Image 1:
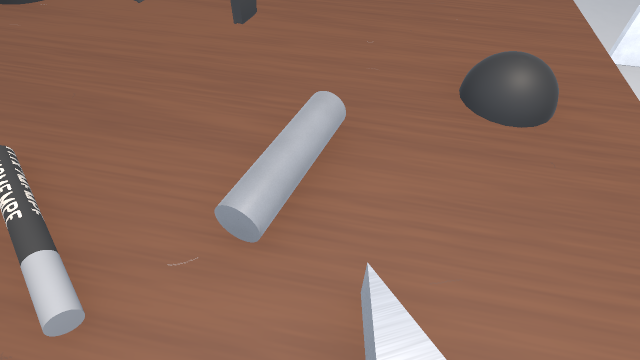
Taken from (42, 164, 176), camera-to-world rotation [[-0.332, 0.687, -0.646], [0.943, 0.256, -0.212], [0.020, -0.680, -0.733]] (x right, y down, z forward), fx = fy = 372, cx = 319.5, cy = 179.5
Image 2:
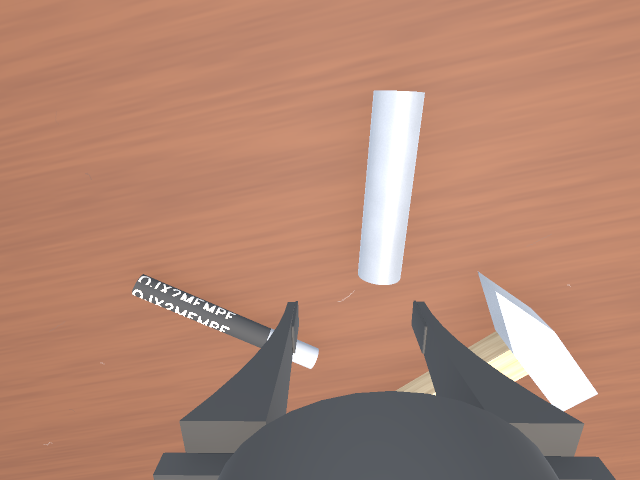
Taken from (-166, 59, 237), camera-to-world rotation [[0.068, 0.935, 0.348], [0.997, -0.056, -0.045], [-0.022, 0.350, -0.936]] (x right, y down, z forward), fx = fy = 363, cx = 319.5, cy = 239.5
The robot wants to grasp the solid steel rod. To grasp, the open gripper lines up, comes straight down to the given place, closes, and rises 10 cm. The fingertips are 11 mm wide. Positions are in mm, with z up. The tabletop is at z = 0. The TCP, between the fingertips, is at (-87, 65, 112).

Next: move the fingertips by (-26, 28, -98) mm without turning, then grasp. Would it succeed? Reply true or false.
true
